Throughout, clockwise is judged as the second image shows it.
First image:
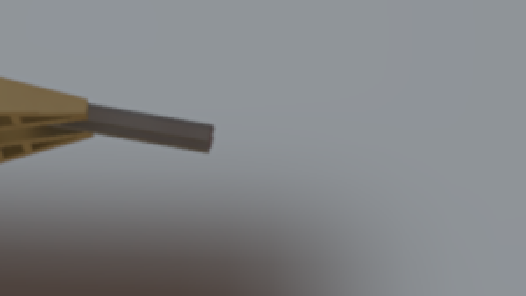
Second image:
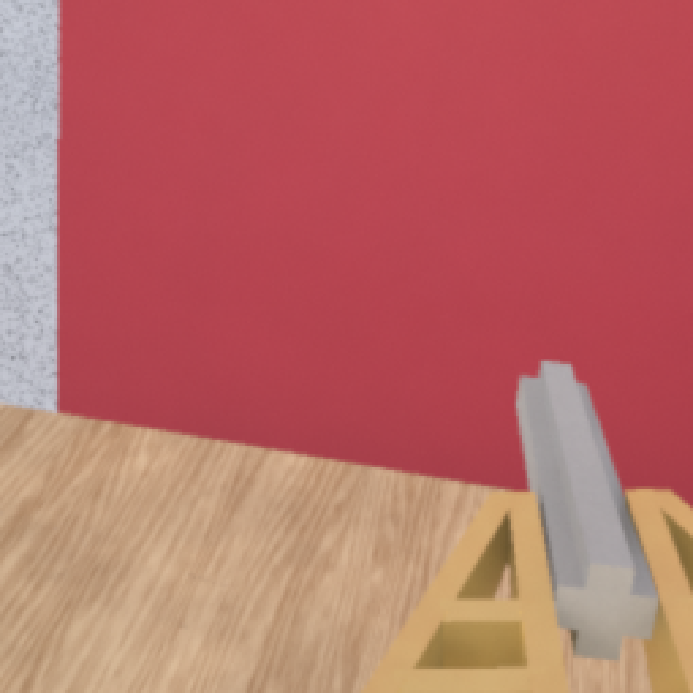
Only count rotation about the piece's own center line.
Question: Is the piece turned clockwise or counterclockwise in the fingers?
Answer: clockwise
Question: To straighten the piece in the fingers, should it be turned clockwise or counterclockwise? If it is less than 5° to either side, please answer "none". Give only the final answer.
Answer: counterclockwise
